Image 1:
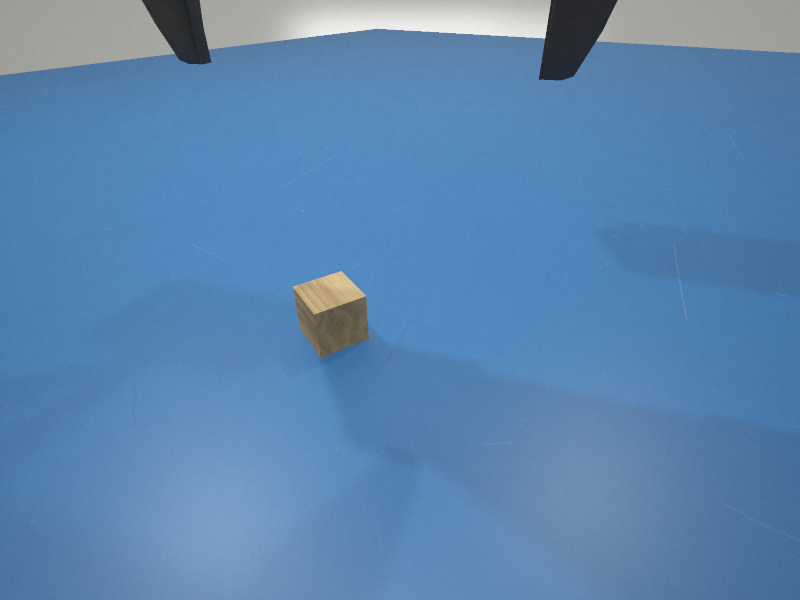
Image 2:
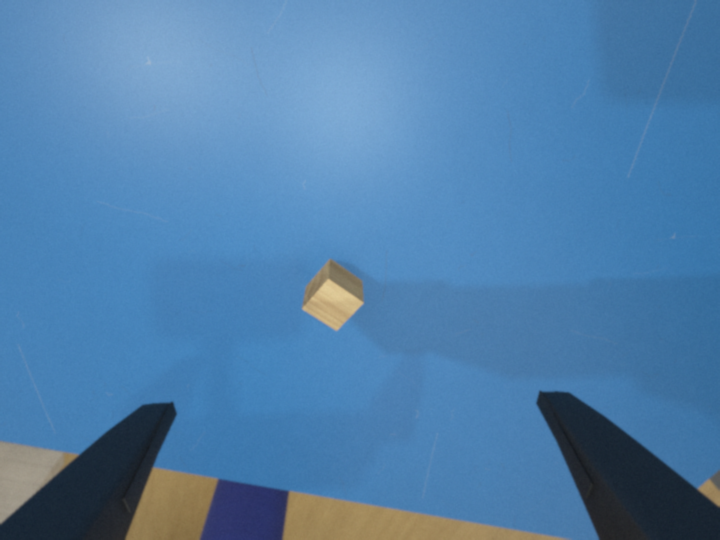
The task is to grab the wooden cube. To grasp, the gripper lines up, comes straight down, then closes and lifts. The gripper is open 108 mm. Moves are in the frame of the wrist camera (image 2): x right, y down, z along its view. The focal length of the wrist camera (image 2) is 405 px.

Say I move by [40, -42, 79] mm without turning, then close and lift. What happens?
A finger hits the wooden cube on the way in.
